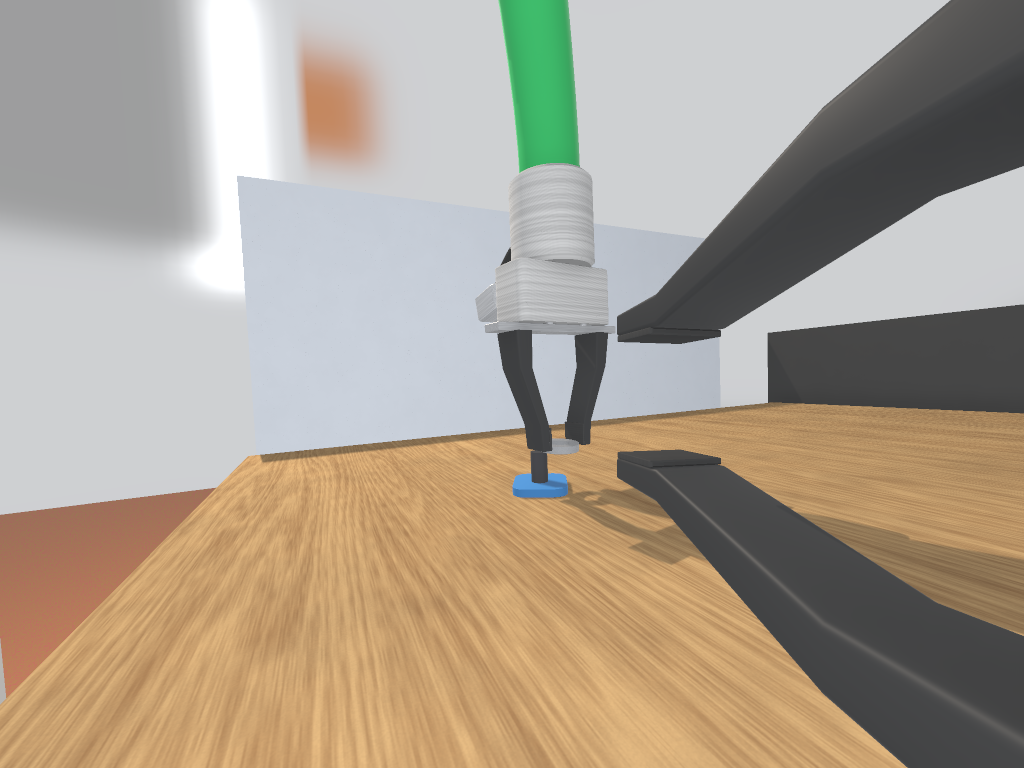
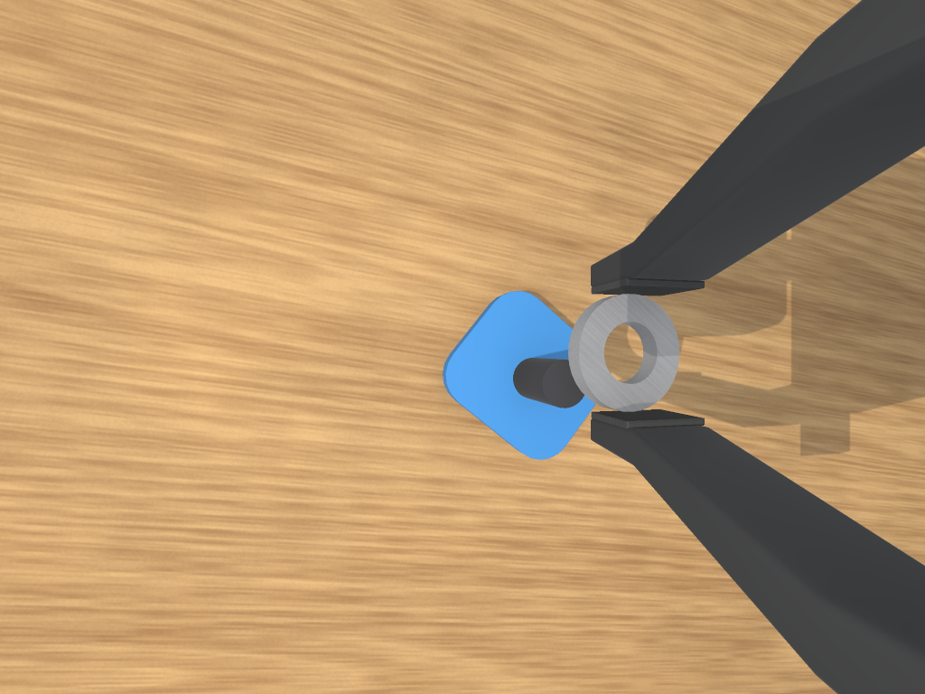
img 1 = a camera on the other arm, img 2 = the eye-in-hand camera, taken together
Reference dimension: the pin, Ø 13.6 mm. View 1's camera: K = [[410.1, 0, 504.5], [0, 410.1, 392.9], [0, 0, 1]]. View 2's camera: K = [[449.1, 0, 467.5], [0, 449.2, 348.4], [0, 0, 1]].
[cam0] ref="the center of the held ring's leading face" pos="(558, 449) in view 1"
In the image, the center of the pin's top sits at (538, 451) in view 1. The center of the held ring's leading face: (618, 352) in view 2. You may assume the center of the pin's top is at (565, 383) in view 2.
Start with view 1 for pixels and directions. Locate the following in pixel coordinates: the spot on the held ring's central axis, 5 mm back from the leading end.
(558, 443)

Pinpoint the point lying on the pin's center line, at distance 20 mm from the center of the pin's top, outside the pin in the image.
(537, 427)

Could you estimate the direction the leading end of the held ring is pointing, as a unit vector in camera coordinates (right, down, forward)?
[0.01, 1.00, 0.10]

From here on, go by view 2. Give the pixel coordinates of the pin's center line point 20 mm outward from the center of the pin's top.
(602, 390)

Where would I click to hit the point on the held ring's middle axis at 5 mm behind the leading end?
(629, 352)

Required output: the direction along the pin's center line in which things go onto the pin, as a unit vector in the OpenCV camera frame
[-0.23, 0.00, 0.97]

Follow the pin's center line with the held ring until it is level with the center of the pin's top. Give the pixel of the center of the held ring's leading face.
(613, 352)

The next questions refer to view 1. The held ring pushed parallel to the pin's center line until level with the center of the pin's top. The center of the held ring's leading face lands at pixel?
(558, 452)

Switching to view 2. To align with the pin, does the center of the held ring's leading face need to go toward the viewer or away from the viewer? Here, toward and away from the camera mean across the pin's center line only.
Toward

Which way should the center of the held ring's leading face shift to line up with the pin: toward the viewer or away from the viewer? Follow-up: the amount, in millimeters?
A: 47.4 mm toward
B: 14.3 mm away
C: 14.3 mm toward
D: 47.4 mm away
C

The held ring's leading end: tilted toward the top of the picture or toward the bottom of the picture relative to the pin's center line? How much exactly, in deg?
Down, 0.3 degrees

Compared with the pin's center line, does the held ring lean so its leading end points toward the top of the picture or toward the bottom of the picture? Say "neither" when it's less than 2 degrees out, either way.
neither

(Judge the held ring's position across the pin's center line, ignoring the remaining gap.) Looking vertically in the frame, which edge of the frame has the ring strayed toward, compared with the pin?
The top edge

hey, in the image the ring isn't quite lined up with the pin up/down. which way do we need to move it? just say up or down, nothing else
down

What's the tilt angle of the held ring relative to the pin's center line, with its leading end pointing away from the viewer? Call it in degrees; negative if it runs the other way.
-3.5

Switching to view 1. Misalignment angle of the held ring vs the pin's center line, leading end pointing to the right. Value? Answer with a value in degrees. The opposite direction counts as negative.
-2.2

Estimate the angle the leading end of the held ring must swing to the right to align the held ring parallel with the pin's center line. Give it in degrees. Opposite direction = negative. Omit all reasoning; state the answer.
2.2
